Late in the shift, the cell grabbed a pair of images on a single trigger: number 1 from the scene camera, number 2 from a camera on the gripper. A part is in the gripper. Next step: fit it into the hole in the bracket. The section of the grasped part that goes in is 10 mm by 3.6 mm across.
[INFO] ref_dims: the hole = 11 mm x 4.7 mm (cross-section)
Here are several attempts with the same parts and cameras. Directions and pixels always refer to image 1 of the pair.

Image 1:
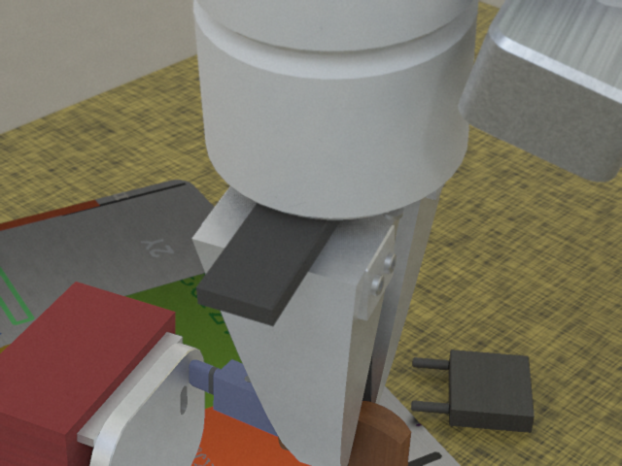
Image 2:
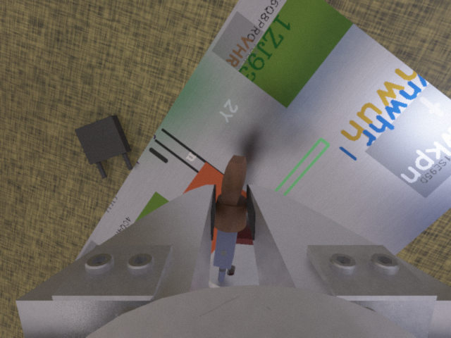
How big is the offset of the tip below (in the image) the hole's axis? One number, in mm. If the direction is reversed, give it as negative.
-9.3
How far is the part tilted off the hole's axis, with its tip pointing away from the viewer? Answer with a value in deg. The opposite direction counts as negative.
6
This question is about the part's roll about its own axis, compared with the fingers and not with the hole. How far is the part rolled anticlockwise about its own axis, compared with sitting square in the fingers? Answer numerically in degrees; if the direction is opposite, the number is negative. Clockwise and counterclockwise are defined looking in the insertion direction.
-11
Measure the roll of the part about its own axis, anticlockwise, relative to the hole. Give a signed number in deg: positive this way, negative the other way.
-1

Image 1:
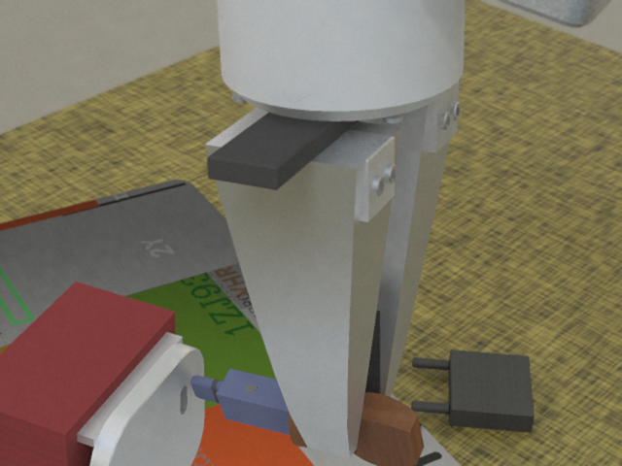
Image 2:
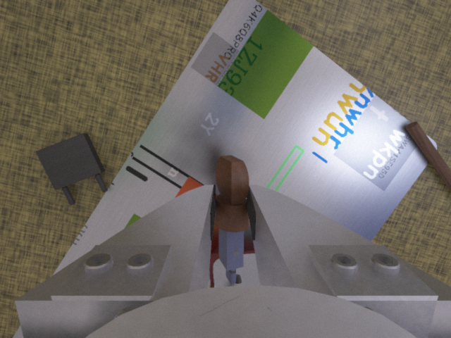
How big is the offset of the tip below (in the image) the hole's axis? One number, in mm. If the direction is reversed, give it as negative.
-5.3
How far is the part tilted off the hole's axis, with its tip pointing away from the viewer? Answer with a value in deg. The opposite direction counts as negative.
6
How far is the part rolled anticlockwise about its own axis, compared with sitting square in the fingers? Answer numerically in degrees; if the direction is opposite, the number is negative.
22
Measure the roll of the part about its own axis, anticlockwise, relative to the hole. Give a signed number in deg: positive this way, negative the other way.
17

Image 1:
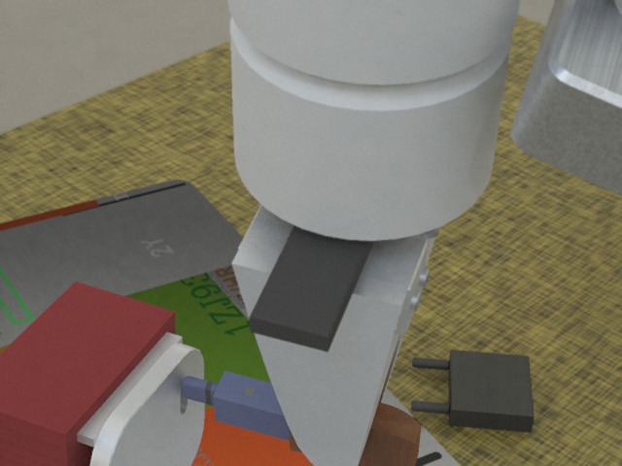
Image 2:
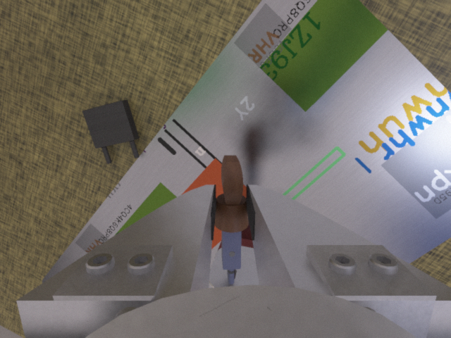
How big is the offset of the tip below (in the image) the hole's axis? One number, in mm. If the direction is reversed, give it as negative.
-4.2
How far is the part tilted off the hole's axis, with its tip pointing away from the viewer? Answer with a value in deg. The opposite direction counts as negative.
-6
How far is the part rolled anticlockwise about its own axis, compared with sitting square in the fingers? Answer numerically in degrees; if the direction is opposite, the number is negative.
4
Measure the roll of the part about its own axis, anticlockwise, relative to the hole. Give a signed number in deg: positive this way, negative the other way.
15

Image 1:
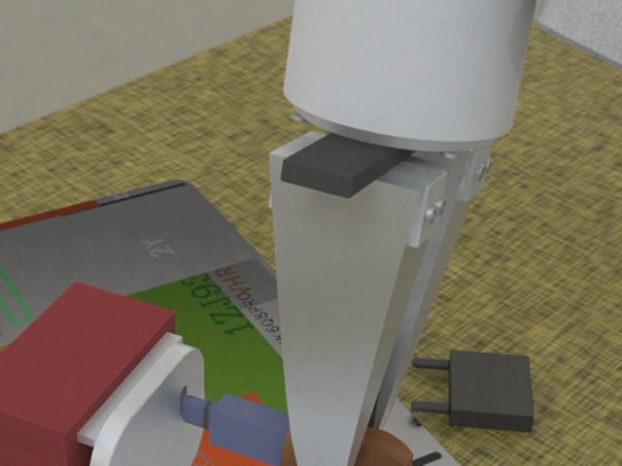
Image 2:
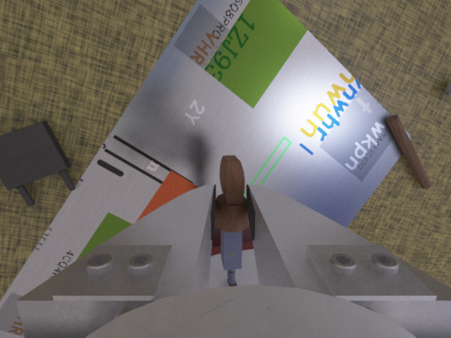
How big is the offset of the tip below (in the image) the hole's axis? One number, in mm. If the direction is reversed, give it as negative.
2.1
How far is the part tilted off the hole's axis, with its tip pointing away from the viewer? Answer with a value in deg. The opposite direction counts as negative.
0
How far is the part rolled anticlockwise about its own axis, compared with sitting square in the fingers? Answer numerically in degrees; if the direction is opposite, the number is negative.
9
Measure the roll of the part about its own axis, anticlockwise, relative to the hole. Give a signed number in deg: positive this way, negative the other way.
-5
